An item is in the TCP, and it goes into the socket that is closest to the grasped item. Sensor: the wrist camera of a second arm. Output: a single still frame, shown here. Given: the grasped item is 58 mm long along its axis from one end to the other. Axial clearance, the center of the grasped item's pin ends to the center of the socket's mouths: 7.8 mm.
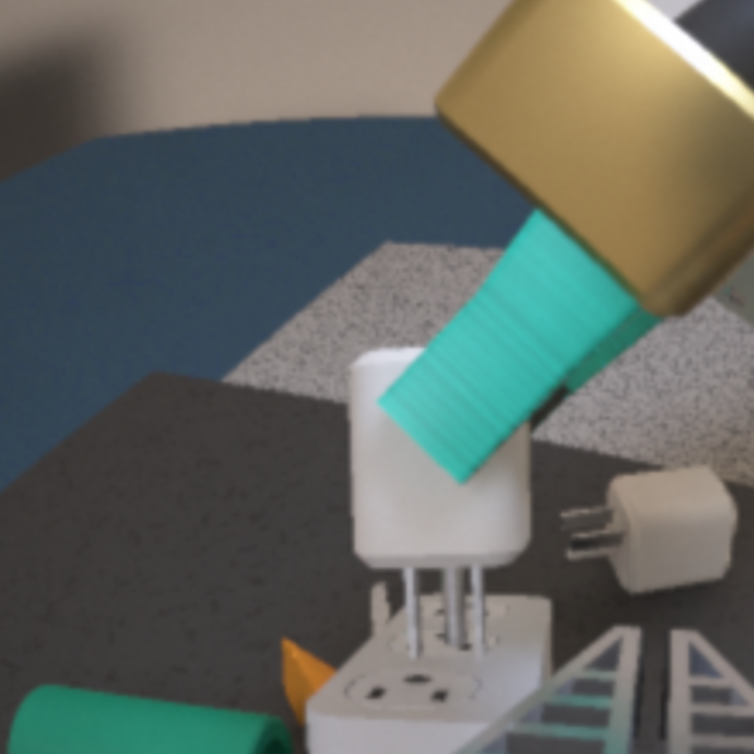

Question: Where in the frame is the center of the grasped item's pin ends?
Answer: (452, 651)

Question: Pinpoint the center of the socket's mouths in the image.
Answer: (413, 687)

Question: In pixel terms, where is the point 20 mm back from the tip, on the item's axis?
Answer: (448, 551)

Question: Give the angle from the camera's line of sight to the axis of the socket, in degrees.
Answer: 74°

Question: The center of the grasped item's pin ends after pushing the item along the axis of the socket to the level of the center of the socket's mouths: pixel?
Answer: (452, 688)

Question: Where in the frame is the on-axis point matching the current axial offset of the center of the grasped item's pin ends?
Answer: (412, 649)

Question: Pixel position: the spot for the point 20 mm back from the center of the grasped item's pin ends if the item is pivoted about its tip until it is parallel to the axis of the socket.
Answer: (452, 551)

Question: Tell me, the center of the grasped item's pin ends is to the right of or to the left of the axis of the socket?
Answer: right

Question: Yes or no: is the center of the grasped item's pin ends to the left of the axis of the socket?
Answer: no

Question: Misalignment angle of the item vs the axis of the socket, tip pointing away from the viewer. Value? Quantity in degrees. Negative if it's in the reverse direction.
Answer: -1

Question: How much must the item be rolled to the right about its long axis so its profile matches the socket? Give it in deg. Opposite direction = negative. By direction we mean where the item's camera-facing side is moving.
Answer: 0

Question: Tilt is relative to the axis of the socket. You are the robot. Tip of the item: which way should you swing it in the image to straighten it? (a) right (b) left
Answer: b

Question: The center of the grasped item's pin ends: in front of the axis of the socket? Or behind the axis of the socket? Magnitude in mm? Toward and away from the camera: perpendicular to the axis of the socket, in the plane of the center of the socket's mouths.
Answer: Can't tell exactly from this view: probably between 5.0 mm in front and 6.0 mm behind. I'd look again from closer, or from another side.
